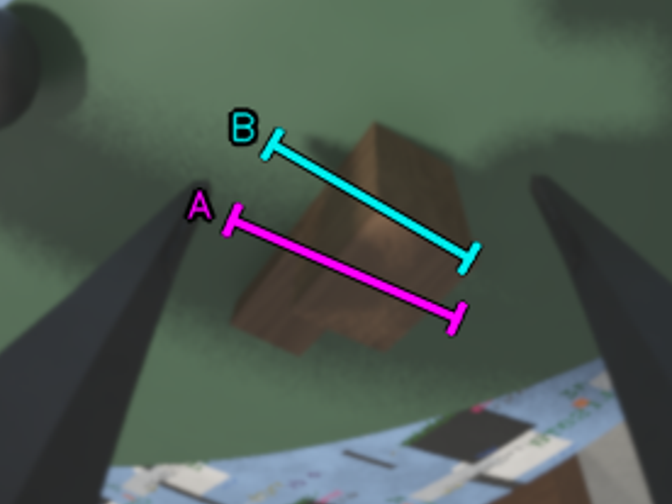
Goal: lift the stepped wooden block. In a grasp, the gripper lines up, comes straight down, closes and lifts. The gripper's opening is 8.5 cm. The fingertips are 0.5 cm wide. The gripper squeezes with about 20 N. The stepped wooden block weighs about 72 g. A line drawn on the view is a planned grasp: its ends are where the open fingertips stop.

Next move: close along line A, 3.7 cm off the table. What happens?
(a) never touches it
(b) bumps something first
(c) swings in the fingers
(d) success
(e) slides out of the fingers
d
